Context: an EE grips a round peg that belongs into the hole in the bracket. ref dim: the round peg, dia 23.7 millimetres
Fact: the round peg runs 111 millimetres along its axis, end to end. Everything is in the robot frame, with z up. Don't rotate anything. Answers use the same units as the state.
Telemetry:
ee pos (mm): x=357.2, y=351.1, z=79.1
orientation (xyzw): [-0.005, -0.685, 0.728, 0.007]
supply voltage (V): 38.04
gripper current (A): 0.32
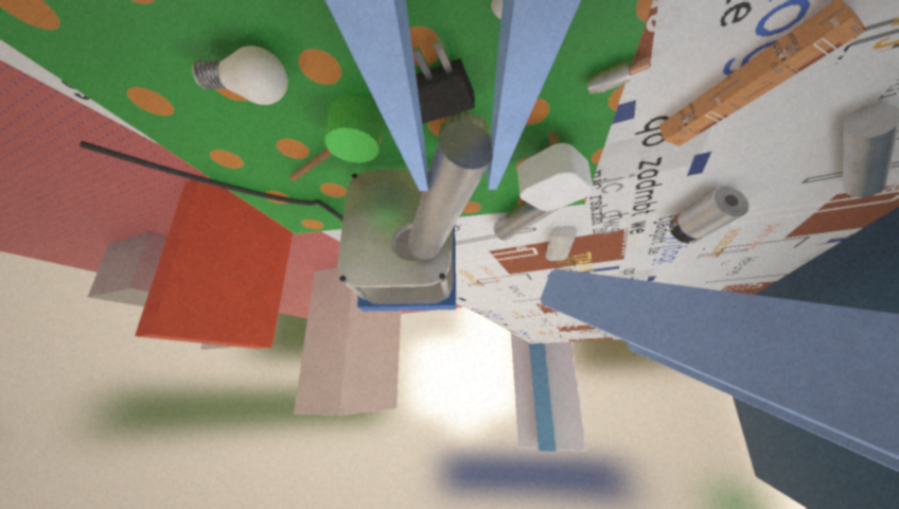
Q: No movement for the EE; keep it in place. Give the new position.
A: x=357.2, y=351.1, z=79.1
